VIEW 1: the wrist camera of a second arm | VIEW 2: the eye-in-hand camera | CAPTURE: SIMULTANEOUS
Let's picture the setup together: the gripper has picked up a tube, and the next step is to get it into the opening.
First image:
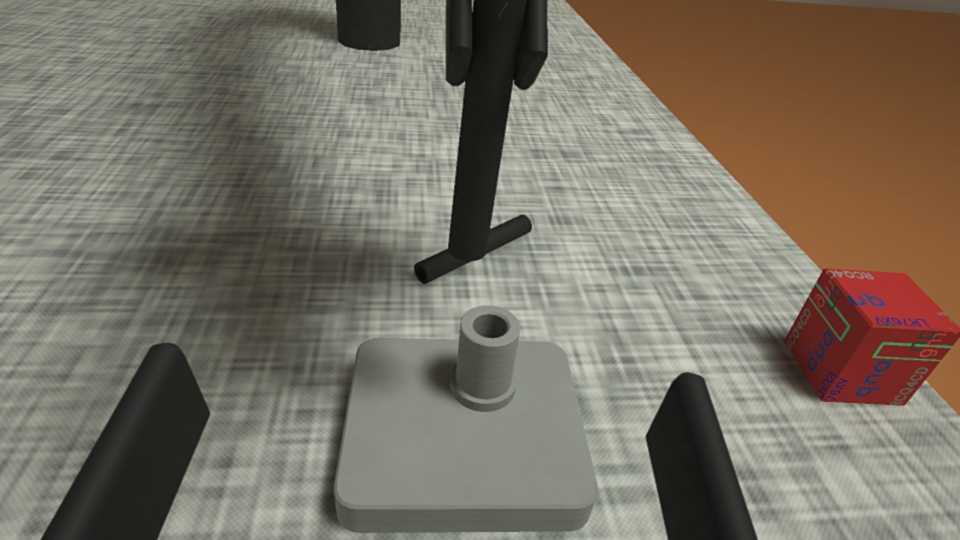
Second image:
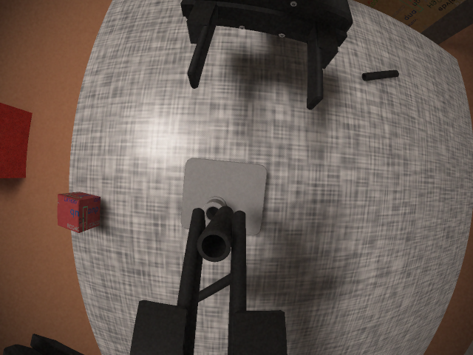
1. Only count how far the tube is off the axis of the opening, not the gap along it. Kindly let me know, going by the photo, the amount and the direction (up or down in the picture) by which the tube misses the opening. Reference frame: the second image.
Up, 6.6 mm
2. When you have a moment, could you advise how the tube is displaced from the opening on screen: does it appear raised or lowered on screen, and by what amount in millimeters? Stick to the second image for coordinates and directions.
Raised, 6.6 mm
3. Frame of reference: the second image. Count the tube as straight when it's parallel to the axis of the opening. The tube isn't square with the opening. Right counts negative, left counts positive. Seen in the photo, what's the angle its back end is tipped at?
2°
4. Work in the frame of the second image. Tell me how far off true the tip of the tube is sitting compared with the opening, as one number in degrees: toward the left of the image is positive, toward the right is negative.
-2°
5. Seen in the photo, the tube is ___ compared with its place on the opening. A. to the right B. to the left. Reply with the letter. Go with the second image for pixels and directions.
A
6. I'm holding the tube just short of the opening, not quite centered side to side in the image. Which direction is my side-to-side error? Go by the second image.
Rightward.
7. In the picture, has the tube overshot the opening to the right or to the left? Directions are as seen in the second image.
It has overshot to the right.
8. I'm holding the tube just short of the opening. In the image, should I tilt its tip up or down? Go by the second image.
Up
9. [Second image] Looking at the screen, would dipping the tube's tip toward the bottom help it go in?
No
